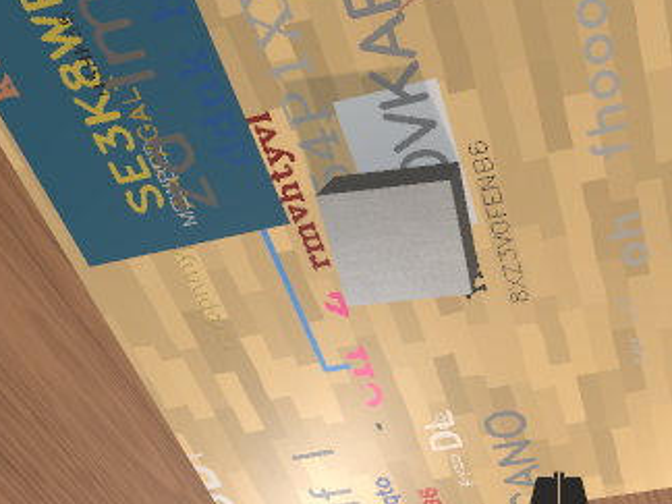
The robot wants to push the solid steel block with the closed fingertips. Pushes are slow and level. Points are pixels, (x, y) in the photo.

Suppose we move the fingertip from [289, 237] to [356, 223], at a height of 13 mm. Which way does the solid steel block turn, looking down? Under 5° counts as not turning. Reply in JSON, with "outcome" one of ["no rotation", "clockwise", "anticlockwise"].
{"outcome": "clockwise"}
